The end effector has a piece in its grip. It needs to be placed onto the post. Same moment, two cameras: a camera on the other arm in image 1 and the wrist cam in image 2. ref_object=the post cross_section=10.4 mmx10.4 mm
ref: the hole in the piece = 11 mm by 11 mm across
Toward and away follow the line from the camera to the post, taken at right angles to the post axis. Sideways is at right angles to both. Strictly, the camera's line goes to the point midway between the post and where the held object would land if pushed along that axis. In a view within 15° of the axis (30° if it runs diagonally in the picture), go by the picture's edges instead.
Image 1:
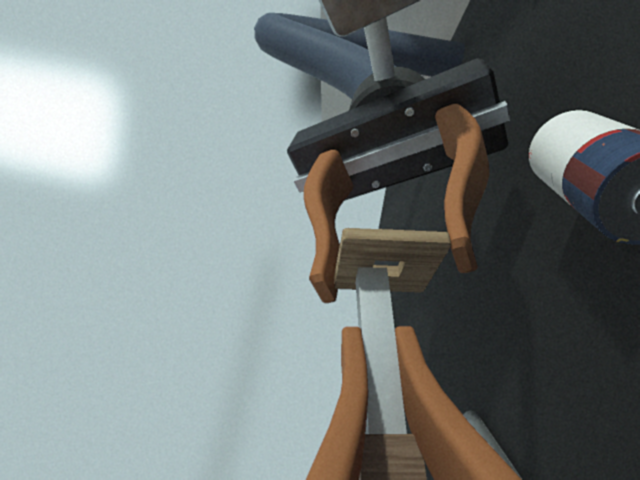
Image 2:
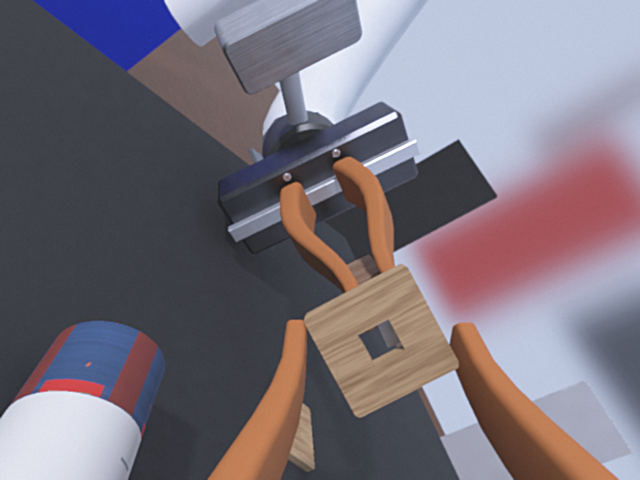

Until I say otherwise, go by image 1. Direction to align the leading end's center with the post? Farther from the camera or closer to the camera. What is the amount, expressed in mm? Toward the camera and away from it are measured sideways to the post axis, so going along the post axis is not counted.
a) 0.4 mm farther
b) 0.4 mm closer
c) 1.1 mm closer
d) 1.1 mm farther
c
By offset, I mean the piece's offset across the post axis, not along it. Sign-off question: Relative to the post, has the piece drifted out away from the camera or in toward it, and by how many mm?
Out away from the camera, 1.1 mm
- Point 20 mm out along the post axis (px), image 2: (408, 348)
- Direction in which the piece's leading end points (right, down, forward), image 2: [0.04, -0.06, 1.00]
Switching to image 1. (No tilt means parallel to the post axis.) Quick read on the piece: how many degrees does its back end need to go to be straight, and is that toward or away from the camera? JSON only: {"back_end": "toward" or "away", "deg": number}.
{"back_end": "away", "deg": 2}
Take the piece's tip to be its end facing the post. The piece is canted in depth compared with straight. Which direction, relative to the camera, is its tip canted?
Away from the camera
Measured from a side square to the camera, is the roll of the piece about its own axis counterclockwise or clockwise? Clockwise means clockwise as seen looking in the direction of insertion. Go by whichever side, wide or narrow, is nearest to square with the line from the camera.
Counterclockwise
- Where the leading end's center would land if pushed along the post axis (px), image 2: (378, 335)
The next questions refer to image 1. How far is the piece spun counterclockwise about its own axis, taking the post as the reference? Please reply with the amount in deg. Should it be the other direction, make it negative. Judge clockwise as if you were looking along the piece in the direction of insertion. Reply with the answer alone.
3
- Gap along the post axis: 2.7 mm
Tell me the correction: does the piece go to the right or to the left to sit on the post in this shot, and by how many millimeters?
To the left, 6.3 millimeters
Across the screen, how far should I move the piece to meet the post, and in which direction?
6.3 mm to the left
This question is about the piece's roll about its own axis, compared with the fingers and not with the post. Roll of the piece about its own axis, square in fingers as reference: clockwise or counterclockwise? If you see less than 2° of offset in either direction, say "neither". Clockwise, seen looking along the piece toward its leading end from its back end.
Counterclockwise
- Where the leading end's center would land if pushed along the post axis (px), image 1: (388, 275)
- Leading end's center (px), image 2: (379, 338)
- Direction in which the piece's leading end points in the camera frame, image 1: [-0.02, 0.83, -0.56]
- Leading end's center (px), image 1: (387, 268)
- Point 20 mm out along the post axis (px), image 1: (367, 231)
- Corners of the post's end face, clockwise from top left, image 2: (374, 319), (403, 306), (416, 334), (388, 347)
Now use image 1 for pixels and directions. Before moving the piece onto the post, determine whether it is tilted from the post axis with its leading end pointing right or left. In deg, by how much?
Left, 1°
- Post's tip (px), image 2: (395, 327)
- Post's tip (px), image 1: (370, 275)
